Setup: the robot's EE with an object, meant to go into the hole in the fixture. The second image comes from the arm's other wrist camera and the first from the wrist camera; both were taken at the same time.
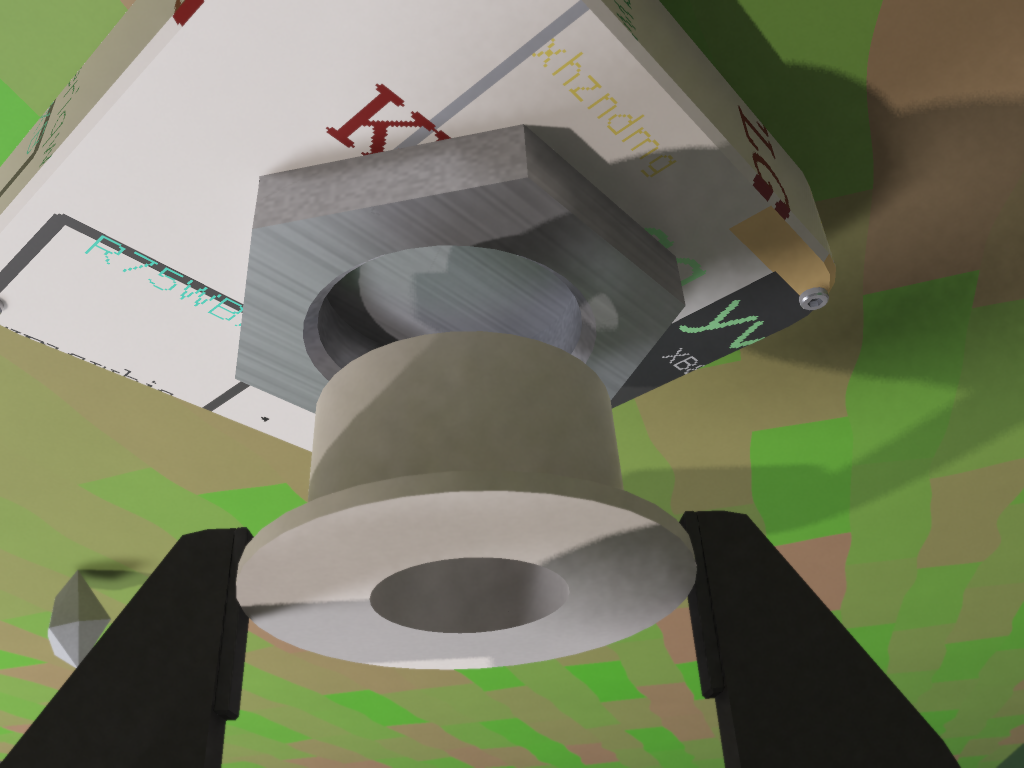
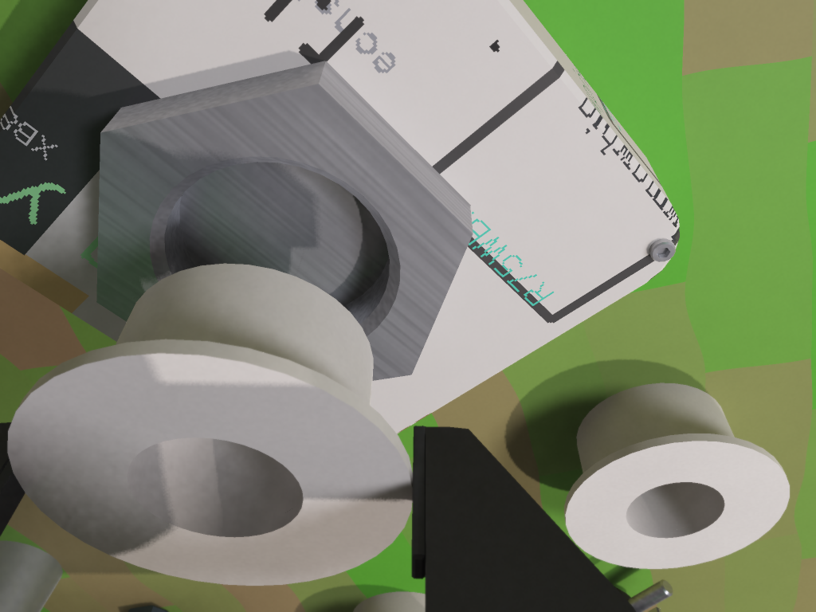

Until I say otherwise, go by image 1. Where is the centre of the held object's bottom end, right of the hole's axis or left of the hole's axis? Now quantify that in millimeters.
right, 2 mm
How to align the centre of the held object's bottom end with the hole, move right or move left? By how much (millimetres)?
left, 2 mm
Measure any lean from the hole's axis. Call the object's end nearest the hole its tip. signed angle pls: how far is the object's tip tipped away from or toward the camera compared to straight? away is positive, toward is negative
+2°
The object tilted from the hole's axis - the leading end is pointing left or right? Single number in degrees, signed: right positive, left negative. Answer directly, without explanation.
0
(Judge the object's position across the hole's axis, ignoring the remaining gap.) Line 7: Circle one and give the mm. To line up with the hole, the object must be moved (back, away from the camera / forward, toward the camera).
Back, away from the camera, 5 mm
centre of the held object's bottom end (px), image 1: (464, 423)
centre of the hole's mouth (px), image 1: (451, 343)
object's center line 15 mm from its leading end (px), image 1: (468, 535)
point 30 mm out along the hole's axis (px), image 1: (454, 551)
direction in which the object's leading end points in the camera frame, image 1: [-0.06, -0.82, 0.58]
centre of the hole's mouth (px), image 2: (276, 269)
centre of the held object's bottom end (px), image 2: (251, 359)
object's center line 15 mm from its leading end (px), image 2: (229, 442)
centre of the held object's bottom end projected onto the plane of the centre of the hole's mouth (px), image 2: (270, 294)
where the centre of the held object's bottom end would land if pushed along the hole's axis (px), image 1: (462, 321)
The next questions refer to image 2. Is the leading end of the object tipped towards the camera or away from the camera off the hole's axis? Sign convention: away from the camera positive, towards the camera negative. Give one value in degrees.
-2
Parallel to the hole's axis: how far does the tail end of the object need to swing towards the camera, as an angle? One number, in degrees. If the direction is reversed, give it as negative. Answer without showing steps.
2
